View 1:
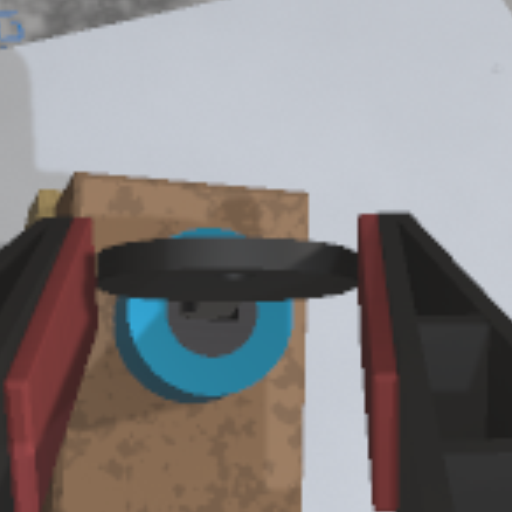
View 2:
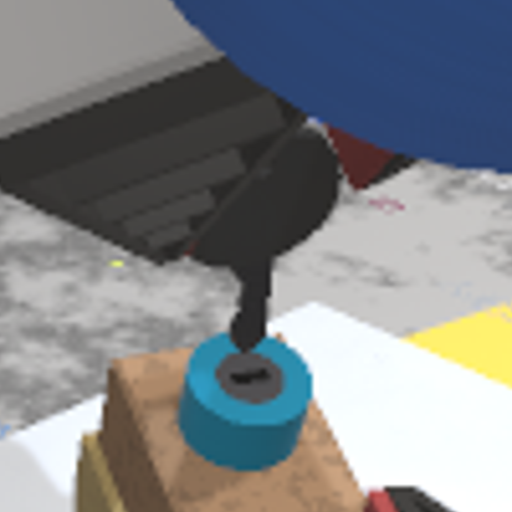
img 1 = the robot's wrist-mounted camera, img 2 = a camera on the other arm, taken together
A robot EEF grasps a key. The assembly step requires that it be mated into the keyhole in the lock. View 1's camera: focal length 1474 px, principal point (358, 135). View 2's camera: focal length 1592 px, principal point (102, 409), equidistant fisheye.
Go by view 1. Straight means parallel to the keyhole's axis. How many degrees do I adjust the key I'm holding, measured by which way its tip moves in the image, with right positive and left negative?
-8°

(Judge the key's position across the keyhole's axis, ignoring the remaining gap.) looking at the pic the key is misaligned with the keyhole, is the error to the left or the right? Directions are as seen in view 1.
to the left

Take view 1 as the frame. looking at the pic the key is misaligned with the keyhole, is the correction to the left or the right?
to the right

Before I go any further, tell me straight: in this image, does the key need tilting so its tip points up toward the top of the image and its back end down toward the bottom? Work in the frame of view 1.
No

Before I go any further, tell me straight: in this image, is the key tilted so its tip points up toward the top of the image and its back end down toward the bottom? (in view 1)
Yes

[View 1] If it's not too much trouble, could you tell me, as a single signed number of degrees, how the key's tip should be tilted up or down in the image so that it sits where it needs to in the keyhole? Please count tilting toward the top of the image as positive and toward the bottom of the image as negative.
-2°

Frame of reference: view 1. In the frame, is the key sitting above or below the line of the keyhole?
Below

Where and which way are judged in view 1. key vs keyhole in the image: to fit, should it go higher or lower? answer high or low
high

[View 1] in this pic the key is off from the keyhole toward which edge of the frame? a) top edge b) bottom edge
b
